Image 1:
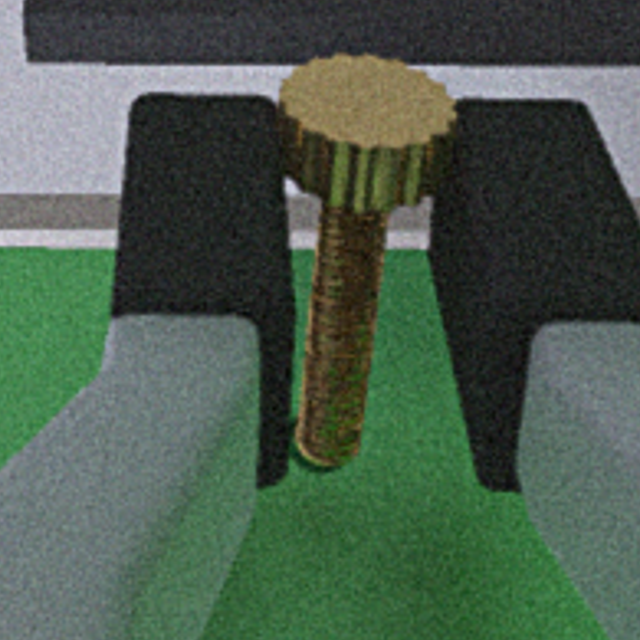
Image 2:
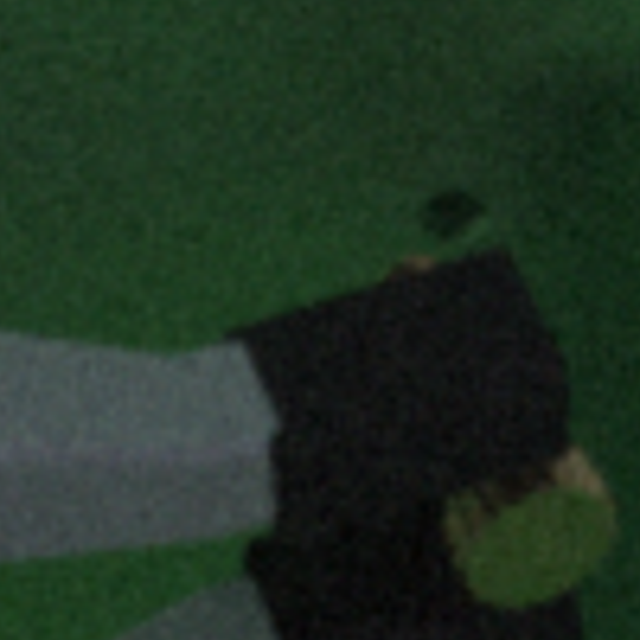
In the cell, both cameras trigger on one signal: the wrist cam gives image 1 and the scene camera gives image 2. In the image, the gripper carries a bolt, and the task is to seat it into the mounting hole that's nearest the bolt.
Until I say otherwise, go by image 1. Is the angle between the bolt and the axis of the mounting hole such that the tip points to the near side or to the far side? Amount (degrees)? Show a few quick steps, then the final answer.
If it were straight, the bolt would be seen about 26° from end-on
It's seen about 46° from end-on
Its tail end leans 46 - 26 = 20° to the far side, so its tip points to the near side
Answer: Near side, 20°
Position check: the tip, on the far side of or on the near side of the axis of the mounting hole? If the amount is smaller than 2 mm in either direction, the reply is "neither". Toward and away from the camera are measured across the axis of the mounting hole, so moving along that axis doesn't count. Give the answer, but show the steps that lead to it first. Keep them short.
Image 1: tip at (328, 443), mounting hole at (318, 440)
Image 2: tip at (409, 277), mounting hole at (453, 218)
Let g be the gap along the axis, d the offset away from image 1's camera, and s the offset to the right in image 1
s ≈ 0.8 mm
In image 1 it looks -0.1 mm out along the axis: 0.45 g + 0.89 d - 0.01 s = -0.1
In image 2 it looks 4.5 mm out along the axis: 0.68 g + 0.09 d + 0.73 s = 4.5
Solving: g = 6.2 mm, d = -3.2 mm
Answer: Near side
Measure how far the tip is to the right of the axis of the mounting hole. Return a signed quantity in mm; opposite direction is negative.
0.8
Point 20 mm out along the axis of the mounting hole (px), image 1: (337, 309)
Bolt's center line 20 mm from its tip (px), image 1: (352, 228)
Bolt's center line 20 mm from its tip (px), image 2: (493, 449)
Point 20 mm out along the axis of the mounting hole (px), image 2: (449, 396)
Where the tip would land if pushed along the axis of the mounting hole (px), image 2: (411, 223)
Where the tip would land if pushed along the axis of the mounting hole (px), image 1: (322, 480)
